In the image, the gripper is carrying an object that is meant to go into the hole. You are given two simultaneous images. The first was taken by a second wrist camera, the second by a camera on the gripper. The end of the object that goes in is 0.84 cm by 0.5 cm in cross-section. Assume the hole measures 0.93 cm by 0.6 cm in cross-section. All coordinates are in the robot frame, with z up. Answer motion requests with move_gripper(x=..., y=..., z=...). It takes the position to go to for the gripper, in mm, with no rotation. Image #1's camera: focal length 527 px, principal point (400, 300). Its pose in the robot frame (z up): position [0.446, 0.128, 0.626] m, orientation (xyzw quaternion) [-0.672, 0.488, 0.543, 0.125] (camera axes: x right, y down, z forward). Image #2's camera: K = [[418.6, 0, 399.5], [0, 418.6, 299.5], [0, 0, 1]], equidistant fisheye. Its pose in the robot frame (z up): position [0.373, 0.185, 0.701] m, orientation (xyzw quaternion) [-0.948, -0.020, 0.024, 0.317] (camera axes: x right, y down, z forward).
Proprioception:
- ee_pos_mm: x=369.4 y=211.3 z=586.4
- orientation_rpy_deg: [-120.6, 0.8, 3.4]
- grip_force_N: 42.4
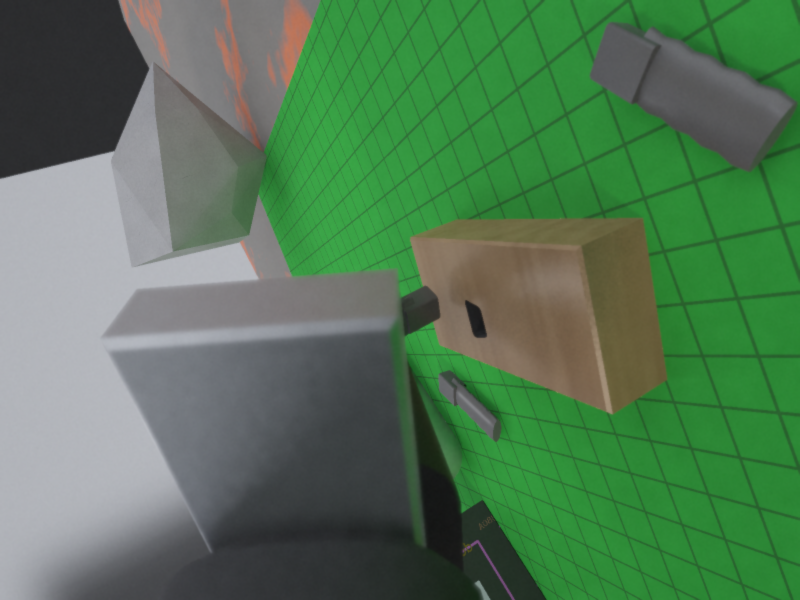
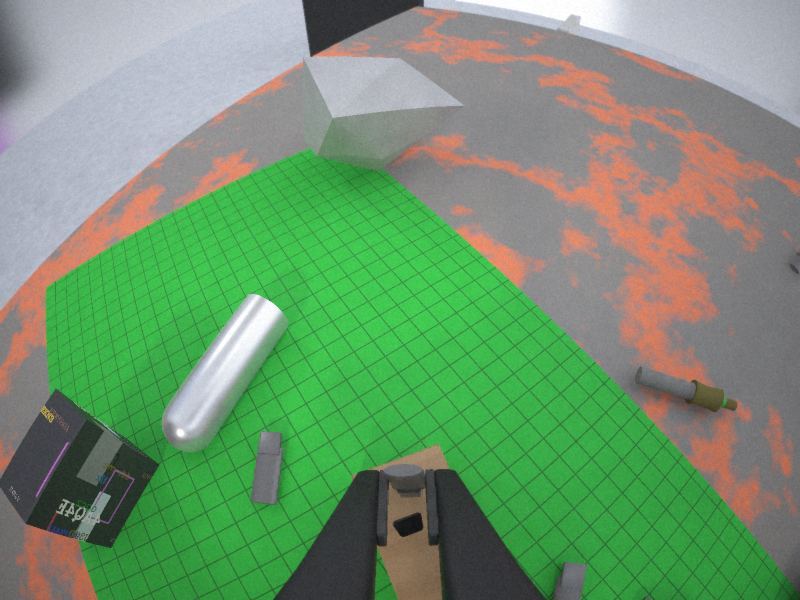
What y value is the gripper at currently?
211.3

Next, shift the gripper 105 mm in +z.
move_gripper(x=369.4, y=211.3, z=691.4)

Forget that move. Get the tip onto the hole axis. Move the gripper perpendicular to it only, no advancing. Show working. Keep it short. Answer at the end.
Now at x=369.4 y=211.3 z=586.4
Move by x=0.0 y=-10.8 z=0.0
x: 369.4 + 0.0 = 369.4
y: 211.3 - 10.8 = 200.5
z: 586.4 + 0.0 = 586.4
Answer: move_gripper(x=369.4, y=200.5, z=586.4)
